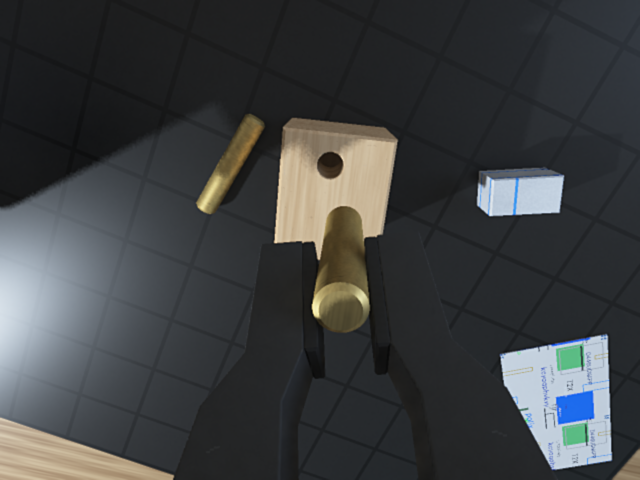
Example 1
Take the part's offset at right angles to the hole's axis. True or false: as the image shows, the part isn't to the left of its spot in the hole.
True
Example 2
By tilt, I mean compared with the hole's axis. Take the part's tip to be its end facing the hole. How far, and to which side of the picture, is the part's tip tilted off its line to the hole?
2° to the right
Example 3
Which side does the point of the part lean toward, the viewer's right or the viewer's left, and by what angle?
The viewer's right, 2°
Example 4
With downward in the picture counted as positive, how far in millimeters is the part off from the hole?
+6.4 mm
